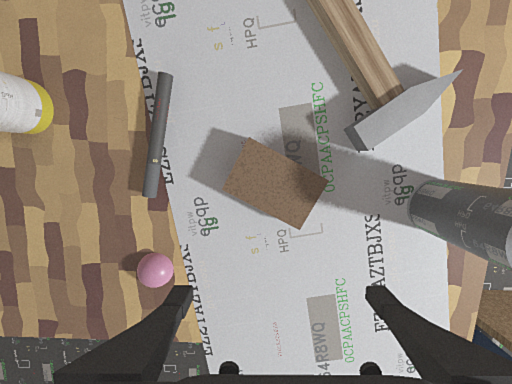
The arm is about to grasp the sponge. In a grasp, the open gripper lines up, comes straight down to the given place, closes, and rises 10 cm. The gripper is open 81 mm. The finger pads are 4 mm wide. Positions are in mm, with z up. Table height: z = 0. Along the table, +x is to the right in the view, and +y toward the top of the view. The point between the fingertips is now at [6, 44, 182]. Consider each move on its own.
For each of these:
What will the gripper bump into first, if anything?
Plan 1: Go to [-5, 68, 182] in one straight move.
Nothing
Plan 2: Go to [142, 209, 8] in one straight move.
The hammer
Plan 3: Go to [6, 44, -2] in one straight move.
The sponge
